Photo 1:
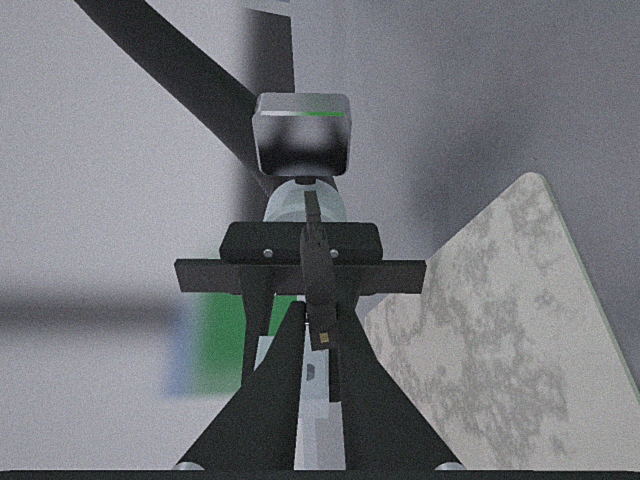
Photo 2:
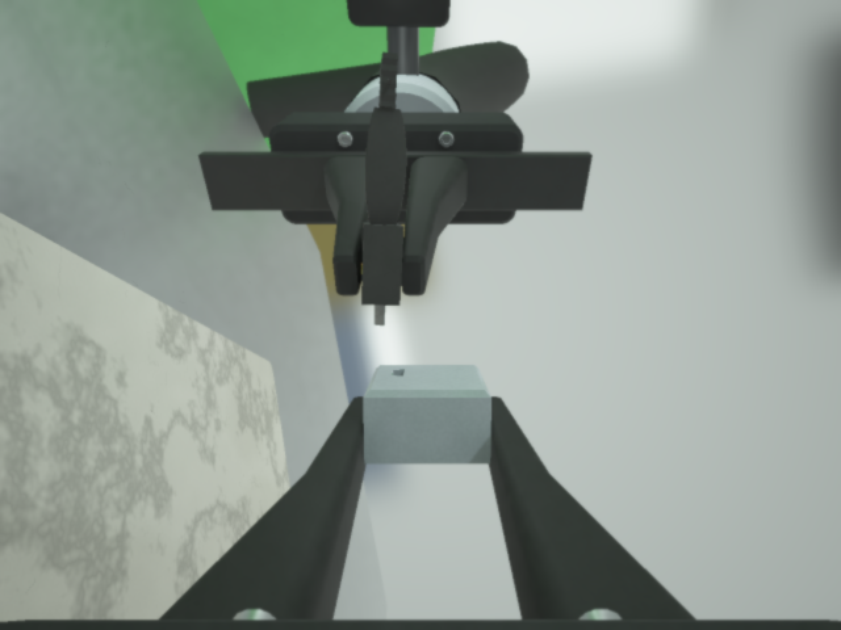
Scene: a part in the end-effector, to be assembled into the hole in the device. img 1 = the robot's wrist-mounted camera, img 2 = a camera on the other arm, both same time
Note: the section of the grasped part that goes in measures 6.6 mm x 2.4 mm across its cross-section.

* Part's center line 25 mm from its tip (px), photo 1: [318, 290]
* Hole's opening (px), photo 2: [398, 372]
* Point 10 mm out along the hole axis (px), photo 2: [397, 332]
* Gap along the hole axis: 12.7 mm
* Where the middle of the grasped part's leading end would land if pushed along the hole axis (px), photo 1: [322, 363]

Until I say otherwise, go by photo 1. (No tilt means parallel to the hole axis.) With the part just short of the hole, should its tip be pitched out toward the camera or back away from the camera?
Back away from the camera

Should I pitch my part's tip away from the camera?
Yes.

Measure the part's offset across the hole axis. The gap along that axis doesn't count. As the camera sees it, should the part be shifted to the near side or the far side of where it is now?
the near side

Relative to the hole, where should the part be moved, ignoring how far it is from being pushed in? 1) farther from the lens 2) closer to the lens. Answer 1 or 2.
2

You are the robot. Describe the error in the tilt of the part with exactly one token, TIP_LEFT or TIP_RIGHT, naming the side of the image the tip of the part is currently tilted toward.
TIP_RIGHT

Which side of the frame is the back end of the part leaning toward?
Left

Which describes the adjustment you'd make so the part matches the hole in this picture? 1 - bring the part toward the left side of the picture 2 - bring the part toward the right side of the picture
1
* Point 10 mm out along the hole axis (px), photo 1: [310, 356]
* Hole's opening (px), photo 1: [310, 371]
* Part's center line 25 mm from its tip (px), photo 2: [382, 214]
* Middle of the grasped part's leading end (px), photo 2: [378, 322]

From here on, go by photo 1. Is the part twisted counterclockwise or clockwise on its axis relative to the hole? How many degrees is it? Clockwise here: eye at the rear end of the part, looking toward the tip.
8 degrees counterclockwise

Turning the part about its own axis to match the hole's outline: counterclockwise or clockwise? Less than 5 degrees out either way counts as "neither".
Clockwise
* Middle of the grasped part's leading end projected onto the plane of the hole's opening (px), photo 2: [379, 375]
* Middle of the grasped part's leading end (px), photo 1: [322, 344]

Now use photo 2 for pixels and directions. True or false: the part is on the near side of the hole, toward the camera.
True

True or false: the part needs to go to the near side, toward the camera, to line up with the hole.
False
